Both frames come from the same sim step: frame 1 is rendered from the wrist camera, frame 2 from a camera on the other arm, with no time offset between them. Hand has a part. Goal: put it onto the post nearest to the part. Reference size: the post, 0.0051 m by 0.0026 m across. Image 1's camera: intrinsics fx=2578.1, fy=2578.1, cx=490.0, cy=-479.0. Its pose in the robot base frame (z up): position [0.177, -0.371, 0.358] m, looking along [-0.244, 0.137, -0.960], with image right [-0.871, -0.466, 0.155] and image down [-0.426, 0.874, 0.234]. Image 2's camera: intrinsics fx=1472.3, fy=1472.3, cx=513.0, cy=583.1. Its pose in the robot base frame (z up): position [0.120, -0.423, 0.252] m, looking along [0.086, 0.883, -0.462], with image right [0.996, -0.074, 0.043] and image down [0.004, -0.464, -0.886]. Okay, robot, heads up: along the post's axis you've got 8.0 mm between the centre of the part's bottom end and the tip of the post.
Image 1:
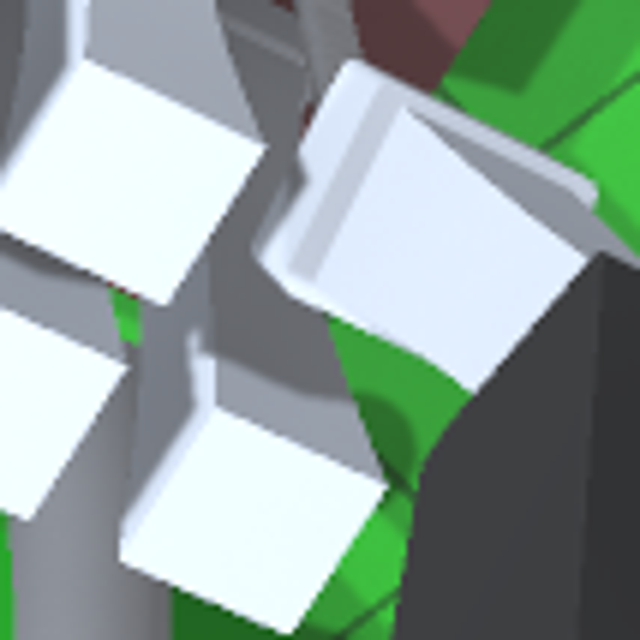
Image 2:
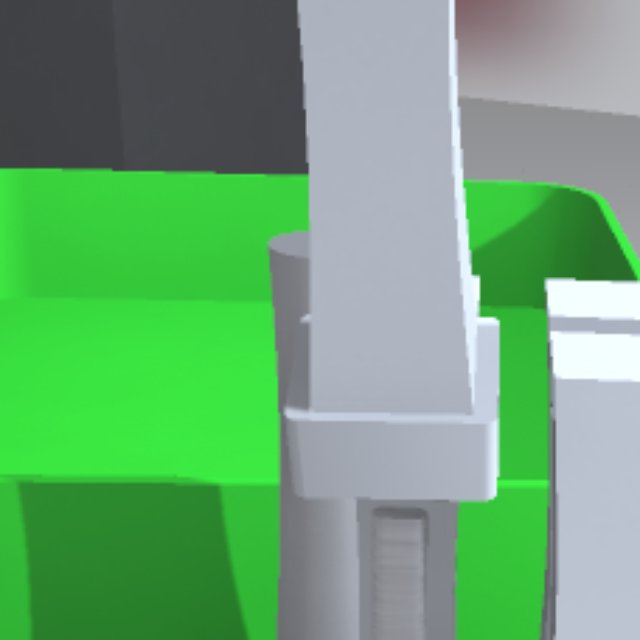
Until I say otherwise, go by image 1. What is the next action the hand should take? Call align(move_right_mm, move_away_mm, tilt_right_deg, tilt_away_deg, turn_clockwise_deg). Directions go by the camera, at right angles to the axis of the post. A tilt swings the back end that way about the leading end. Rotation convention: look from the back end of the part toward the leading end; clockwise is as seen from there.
align(-2.4, 2.8, -13, 12, 0)
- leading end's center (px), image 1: [403, 205]
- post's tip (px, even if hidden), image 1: [363, 194]
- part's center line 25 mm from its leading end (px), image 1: [533, 306]
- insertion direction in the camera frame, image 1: [-0.16, -0.23, 0.96]
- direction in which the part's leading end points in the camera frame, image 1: [-0.33, 0.02, 0.94]
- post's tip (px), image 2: [399, 512]
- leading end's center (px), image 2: [399, 445]
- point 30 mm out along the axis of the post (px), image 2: [402, 174]
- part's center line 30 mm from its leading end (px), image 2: [384, 119]
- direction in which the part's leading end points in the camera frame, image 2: [-0.02, 0.70, 0.71]
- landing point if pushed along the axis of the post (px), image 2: [399, 530]
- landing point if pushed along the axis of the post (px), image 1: [389, 149]
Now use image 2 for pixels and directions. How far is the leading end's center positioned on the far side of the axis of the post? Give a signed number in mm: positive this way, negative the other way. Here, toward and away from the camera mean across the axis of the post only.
-3.7
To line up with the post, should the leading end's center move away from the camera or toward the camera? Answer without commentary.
away
